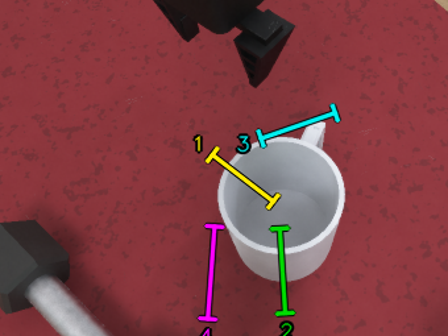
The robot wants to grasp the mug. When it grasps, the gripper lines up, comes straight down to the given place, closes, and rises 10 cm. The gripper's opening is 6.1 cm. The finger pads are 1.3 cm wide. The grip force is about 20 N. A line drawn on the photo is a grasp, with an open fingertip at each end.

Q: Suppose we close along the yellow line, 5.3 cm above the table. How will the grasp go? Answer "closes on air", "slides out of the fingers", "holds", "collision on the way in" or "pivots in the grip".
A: holds
